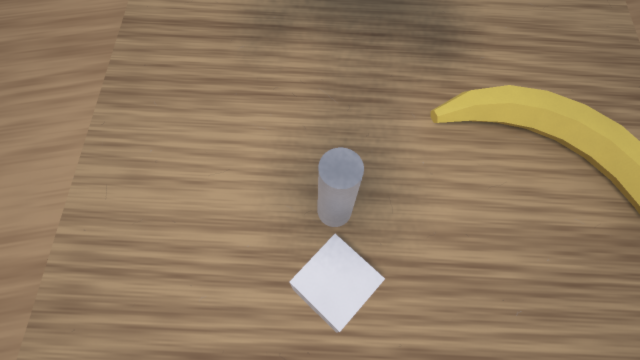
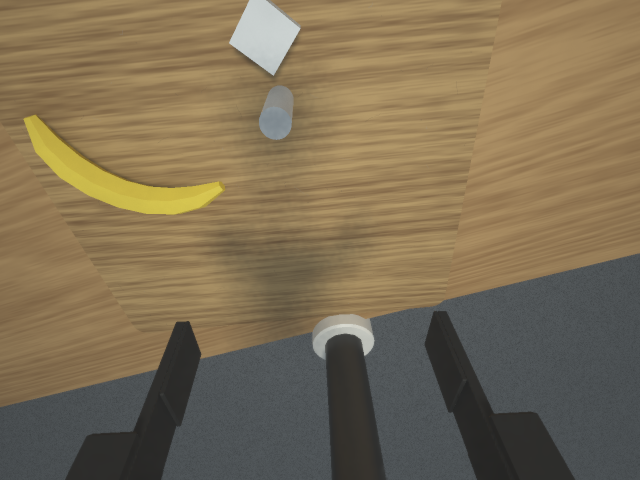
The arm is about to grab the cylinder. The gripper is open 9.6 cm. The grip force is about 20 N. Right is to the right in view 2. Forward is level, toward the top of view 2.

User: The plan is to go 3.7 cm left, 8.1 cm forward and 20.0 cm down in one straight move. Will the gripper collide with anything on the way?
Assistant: No.
